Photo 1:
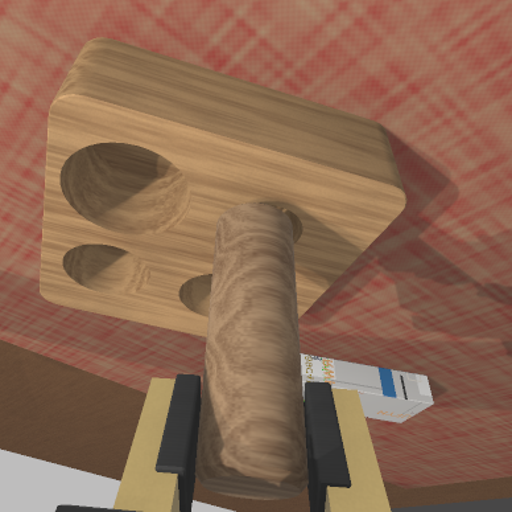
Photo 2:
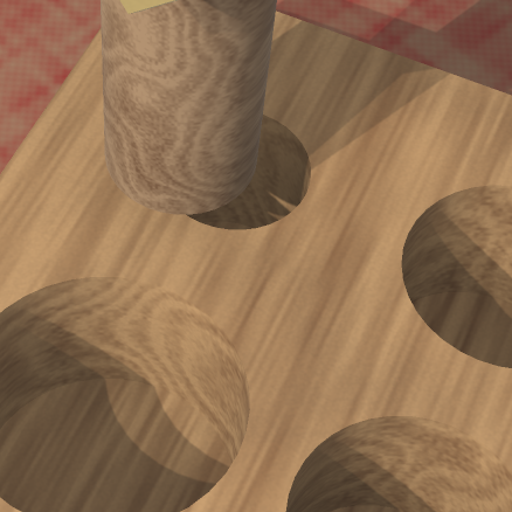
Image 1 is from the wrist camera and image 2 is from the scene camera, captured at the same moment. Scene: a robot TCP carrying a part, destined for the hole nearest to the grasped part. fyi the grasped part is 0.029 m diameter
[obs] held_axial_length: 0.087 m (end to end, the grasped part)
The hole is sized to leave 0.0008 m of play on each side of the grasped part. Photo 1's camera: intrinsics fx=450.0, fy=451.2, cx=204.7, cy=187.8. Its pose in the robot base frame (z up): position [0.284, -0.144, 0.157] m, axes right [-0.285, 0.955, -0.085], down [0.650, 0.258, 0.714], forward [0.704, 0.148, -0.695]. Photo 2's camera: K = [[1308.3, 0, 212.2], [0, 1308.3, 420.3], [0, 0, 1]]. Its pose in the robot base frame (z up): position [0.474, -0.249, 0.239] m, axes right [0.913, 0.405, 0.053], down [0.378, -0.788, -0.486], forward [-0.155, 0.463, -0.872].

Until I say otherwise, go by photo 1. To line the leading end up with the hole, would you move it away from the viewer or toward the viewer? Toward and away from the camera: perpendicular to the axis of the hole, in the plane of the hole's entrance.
away

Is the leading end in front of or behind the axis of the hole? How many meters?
in front, 0.0104 m

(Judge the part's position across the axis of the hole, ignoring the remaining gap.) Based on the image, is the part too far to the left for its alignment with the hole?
Yes

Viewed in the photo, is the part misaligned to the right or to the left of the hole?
Left

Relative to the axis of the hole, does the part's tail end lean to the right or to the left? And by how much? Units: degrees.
0 degrees
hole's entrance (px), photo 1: (264, 229)
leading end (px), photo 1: (254, 224)
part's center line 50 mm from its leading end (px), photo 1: (252, 349)
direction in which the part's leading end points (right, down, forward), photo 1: [0.09, -0.71, 0.69]
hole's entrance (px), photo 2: (233, 167)
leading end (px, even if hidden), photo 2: (180, 161)
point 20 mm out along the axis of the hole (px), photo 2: (241, 96)
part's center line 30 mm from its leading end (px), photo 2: (186, 45)
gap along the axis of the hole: 0.0059 m
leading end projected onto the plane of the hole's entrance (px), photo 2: (179, 180)
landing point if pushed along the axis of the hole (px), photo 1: (254, 213)
